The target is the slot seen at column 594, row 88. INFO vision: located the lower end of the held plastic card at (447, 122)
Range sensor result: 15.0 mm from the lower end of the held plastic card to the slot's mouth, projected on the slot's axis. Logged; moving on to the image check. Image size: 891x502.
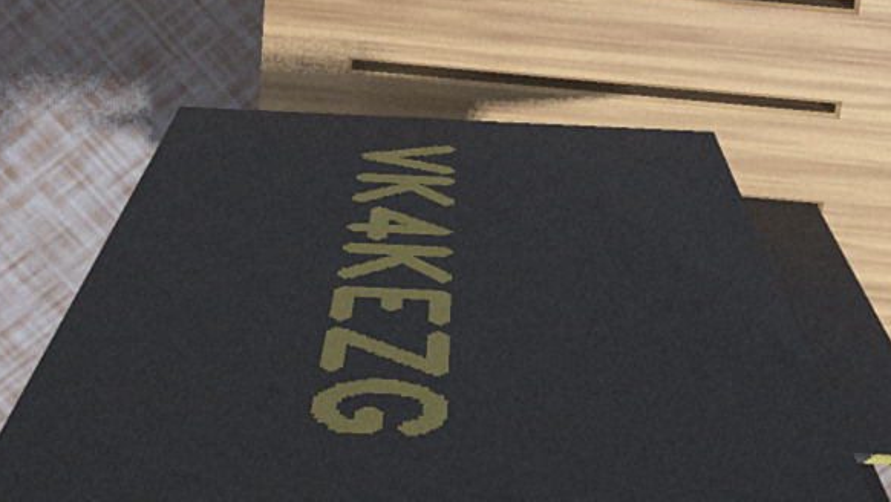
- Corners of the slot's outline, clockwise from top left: (360, 61), (828, 103), (826, 114), (360, 72)
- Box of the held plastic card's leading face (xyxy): [194, 106, 699, 138]
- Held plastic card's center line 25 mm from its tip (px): (442, 224)
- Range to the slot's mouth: 16.6 cm
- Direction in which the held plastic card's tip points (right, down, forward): [0.00, -0.31, 0.95]
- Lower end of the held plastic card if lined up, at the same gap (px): (606, 136)
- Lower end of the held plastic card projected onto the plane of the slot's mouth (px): (449, 75)
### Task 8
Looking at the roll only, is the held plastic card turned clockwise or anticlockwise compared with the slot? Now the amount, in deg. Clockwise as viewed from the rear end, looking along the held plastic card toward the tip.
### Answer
3° anticlockwise
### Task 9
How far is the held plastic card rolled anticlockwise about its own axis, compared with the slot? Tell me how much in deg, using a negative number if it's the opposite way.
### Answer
3
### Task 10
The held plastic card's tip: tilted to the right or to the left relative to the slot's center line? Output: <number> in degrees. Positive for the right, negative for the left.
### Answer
0
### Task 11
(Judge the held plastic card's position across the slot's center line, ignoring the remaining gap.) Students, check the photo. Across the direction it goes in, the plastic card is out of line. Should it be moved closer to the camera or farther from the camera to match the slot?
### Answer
Farther
